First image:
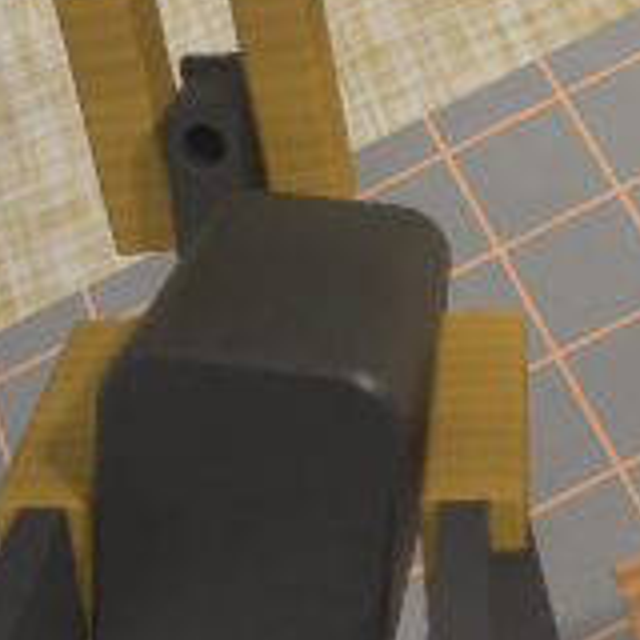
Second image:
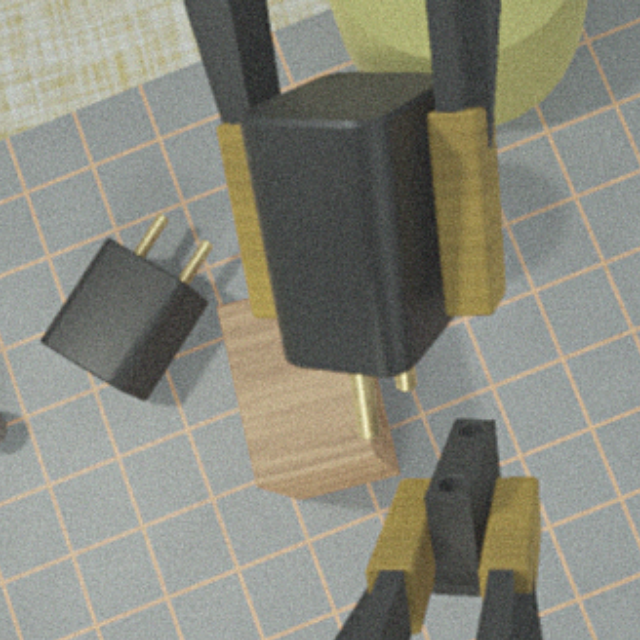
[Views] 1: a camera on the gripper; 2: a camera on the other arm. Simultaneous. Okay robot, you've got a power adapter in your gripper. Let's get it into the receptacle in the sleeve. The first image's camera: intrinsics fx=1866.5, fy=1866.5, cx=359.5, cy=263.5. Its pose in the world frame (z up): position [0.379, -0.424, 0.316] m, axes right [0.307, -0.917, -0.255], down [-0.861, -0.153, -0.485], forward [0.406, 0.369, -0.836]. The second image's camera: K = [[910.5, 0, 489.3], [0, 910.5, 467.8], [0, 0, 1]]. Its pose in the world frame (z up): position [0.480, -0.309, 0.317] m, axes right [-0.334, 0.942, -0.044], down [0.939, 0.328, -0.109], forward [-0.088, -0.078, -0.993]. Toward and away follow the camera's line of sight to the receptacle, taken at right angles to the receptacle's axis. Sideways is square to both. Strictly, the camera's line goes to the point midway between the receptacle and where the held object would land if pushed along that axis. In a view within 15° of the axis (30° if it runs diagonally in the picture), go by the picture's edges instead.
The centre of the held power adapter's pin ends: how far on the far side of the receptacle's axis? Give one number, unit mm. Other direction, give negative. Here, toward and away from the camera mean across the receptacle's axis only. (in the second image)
11
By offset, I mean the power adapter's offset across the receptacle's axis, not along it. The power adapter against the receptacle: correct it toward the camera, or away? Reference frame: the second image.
toward the camera
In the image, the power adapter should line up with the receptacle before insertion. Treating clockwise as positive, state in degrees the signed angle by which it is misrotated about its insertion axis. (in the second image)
+8°
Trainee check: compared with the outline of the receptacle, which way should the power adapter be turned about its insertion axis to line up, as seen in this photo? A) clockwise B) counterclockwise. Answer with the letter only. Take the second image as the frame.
B
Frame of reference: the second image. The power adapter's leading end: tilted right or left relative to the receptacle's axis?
left
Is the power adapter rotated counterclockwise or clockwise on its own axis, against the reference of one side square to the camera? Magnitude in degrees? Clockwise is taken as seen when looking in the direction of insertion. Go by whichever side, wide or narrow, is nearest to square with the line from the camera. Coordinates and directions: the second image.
27° clockwise
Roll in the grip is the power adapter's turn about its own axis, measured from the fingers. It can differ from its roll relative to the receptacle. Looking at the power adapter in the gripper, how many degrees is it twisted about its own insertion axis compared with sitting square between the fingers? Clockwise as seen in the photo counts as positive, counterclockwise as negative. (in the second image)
8°
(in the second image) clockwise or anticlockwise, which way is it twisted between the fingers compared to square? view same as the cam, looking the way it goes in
clockwise
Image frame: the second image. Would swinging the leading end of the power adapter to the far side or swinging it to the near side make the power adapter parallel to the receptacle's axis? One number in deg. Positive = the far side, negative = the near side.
-1
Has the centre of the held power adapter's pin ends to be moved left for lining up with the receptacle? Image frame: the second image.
no
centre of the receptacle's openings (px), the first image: (210, 228)
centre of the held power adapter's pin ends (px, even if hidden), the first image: (344, 298)
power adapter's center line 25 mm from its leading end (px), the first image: (308, 388)
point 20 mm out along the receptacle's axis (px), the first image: (178, 289)
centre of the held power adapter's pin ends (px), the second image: (389, 409)
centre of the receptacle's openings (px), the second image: (461, 454)
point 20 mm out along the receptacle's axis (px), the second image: (449, 362)
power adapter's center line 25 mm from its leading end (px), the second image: (374, 293)
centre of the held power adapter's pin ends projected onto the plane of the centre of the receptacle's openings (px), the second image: (393, 434)
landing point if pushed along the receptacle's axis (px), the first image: (349, 281)
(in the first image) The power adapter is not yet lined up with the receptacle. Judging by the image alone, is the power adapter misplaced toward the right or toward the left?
Toward the right
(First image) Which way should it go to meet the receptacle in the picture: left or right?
Left
